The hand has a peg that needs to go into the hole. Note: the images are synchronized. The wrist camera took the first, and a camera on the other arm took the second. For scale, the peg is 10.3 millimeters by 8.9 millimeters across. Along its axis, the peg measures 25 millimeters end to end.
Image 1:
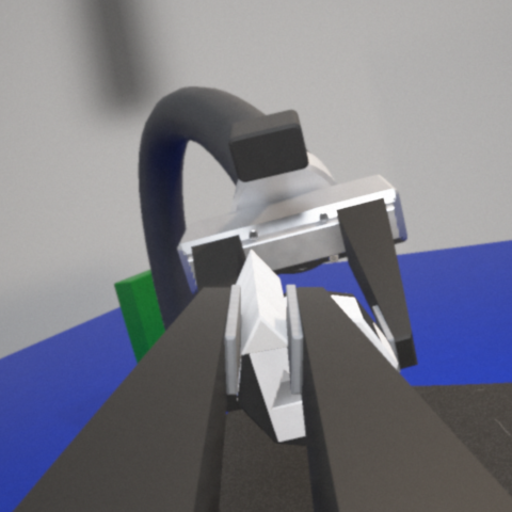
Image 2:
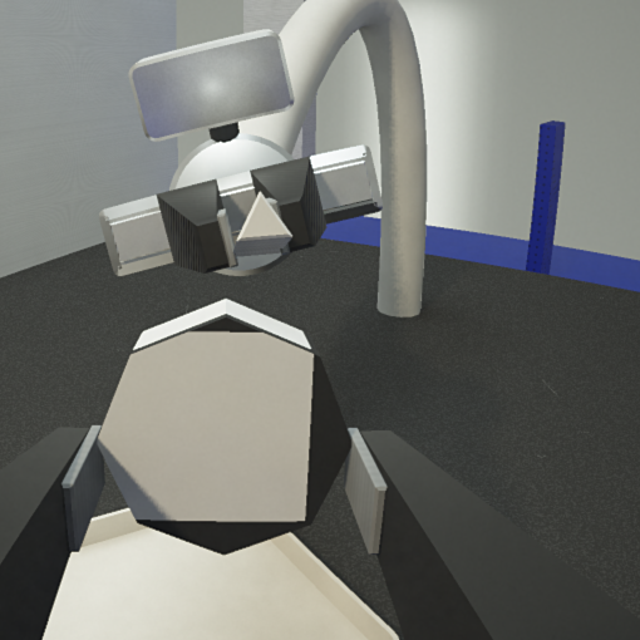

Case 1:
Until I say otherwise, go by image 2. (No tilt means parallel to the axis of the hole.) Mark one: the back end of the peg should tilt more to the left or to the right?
right
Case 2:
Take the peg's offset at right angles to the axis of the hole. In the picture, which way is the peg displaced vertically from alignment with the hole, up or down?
Up
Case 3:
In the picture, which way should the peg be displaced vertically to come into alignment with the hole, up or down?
Down
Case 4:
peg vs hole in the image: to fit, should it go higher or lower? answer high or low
low
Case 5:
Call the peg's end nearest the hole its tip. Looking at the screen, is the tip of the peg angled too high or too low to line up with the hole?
Too high
